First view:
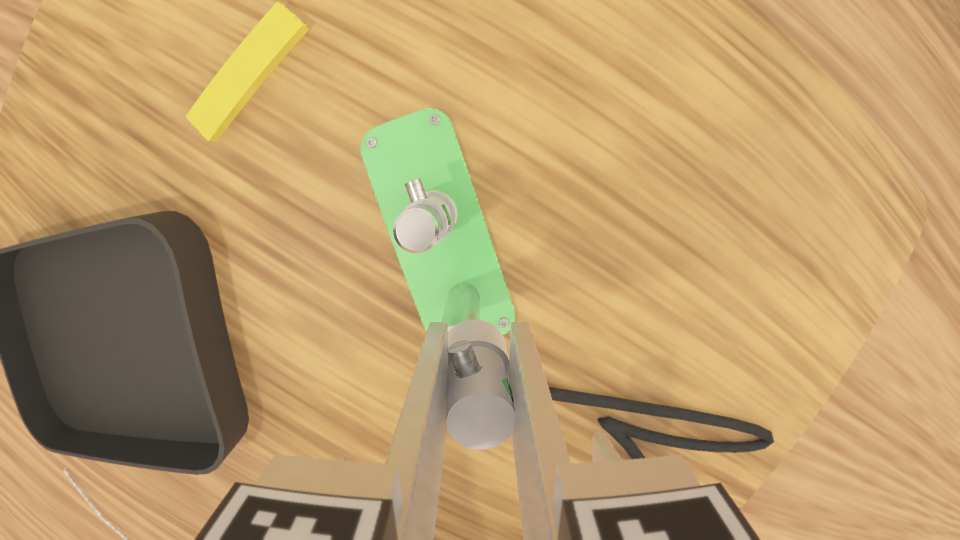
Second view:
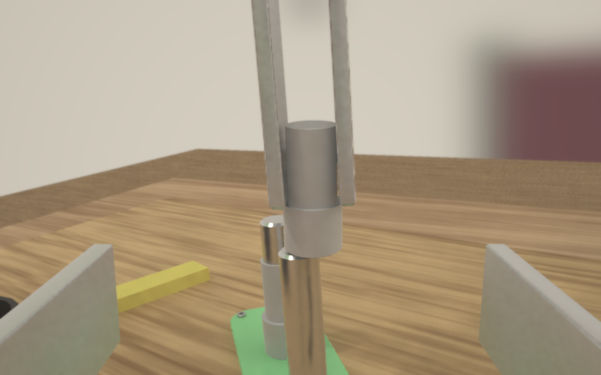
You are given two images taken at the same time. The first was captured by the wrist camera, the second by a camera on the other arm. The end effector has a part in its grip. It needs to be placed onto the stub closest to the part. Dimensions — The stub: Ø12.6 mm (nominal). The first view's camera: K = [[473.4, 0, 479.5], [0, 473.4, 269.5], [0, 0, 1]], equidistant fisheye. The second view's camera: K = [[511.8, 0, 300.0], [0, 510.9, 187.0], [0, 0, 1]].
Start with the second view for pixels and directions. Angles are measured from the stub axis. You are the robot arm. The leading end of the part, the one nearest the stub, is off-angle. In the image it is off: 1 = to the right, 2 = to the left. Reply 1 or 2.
2

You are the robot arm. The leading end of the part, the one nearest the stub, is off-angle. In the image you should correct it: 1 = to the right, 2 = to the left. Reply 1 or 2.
1

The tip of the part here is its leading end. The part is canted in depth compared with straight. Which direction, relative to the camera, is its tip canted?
Away from the camera

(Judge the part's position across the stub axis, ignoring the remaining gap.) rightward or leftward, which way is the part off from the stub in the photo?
rightward
